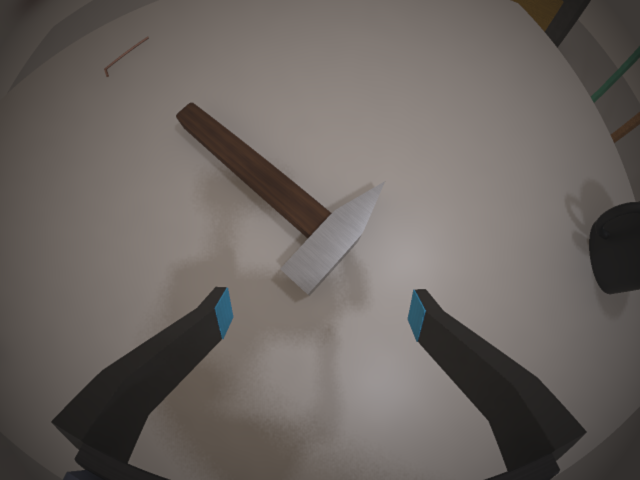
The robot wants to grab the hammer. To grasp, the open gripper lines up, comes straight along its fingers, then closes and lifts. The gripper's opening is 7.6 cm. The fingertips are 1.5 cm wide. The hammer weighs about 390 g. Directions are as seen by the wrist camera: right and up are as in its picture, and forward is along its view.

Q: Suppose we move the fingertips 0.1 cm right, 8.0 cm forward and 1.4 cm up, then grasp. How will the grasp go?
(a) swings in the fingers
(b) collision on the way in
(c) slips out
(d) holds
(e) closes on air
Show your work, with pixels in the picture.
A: Open fingertips: (267, 257) and (375, 258)
Their height above the table: 1.0 cm
Way in: clear.
The fingers overlap it by 2.3 cm from their tips.
Width at the pads: 4.4 cm
Once gripped, the pads press on it head-on.
Weight: about 390 g
Center of mass: (320, 232)
The pads can hold that.
Answer: d

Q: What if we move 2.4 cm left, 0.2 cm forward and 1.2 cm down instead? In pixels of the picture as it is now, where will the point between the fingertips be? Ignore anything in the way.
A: (265, 331)

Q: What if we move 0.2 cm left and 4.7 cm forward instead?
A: (316, 286)

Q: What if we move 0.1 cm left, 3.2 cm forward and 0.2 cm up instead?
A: (317, 288)

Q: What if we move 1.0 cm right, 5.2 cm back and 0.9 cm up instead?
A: (367, 324)

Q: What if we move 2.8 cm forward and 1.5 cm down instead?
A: (320, 322)

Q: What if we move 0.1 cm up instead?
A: (320, 302)

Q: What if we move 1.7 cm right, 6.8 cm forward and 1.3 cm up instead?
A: (345, 261)
